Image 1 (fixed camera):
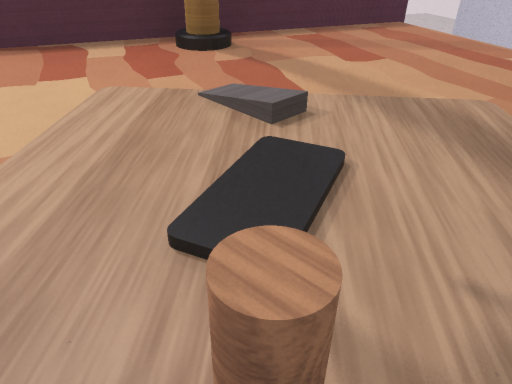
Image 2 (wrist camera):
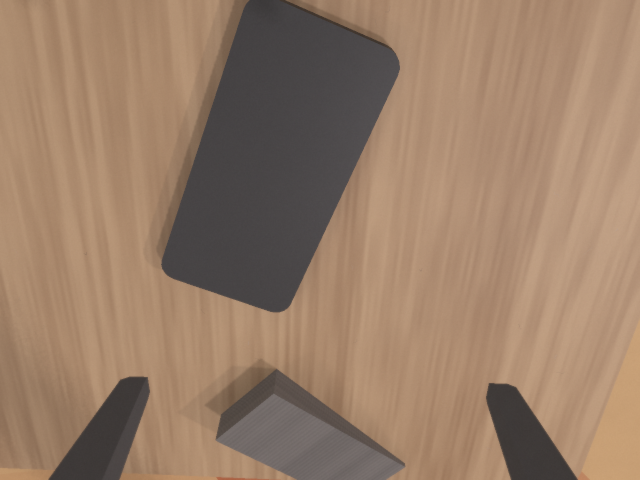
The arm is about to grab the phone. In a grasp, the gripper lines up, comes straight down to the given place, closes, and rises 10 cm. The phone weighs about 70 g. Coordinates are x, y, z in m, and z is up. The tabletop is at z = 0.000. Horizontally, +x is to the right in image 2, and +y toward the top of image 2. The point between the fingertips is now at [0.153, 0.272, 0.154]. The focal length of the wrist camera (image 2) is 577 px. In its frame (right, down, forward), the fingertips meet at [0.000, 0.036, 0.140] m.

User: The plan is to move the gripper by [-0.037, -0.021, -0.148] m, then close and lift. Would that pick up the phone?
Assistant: No

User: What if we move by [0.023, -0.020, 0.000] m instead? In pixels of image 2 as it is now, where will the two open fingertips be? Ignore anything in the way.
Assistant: [247, 443] and [564, 449]
